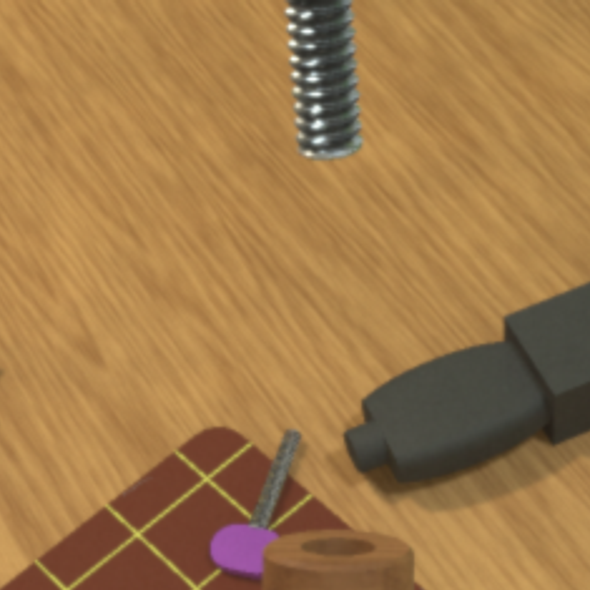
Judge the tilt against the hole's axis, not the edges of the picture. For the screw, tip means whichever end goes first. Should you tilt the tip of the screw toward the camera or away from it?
toward
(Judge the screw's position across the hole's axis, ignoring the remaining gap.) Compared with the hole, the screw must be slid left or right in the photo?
Right
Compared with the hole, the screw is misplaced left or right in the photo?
Left
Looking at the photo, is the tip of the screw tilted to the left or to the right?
To the right.
